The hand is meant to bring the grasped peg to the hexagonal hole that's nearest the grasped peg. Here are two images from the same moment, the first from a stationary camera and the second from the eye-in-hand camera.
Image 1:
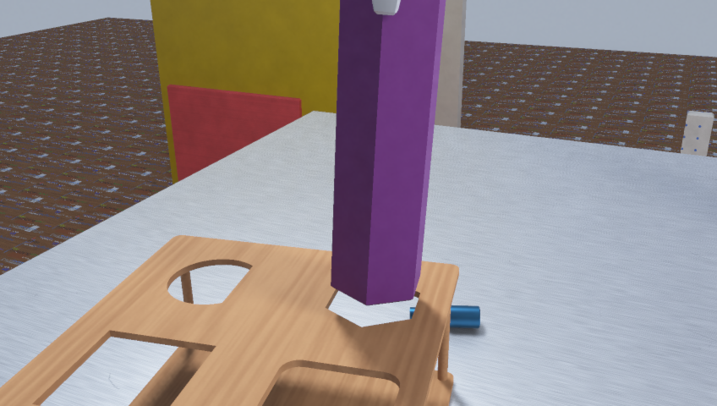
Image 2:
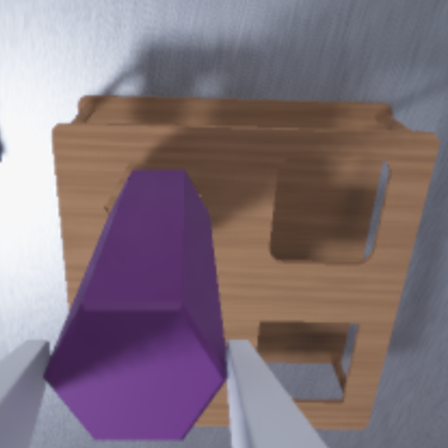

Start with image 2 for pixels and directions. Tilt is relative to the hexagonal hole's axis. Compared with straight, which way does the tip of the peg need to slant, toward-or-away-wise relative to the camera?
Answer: Toward the camera
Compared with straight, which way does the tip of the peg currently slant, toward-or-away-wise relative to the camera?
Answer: Away from the camera
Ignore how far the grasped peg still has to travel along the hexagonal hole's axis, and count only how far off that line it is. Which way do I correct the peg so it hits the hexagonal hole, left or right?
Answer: left
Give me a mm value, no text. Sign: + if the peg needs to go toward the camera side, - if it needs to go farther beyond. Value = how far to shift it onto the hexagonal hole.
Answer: -2
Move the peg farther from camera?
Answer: Yes
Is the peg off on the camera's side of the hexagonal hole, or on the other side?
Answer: the camera's side
